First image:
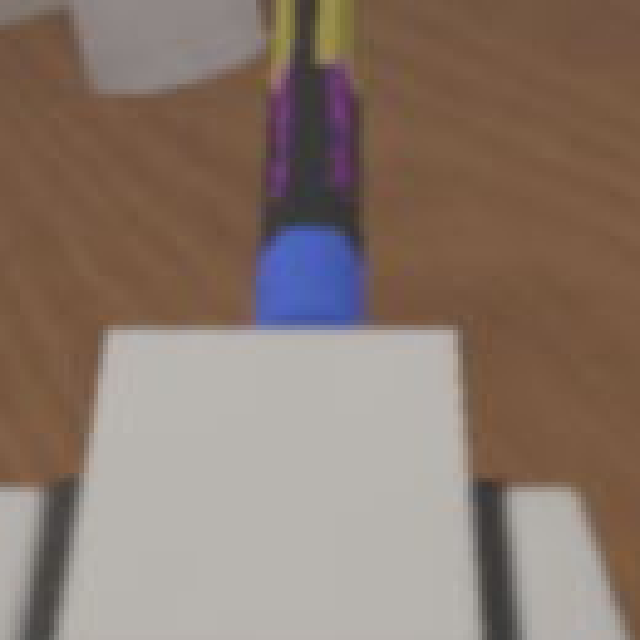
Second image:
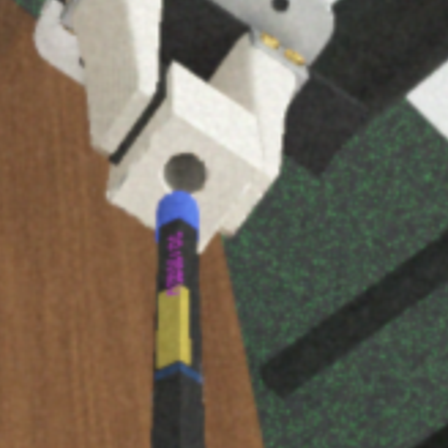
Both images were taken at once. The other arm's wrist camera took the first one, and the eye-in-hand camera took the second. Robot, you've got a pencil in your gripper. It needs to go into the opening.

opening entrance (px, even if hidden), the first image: [301, 466]
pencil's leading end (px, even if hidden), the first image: [308, 368]
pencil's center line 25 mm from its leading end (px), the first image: [312, 209]
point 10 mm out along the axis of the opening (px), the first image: [303, 387]
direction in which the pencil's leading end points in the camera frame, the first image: [0.00, 0.32, -0.95]
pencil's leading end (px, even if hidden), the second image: [177, 209]
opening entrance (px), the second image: [184, 174]
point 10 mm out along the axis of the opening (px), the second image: [184, 191]
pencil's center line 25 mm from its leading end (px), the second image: [177, 258]
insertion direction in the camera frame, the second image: [-0.01, -0.32, 0.95]
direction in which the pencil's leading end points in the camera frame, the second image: [-0.01, -0.32, 0.95]
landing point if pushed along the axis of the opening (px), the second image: [177, 182]
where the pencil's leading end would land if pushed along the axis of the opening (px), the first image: [306, 493]

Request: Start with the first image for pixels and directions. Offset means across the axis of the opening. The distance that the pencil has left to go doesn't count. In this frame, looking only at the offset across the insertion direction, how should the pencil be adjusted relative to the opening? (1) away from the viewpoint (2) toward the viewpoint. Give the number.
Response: 2

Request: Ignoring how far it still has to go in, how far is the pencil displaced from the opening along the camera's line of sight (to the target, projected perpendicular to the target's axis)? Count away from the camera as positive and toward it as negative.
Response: +1.9 mm
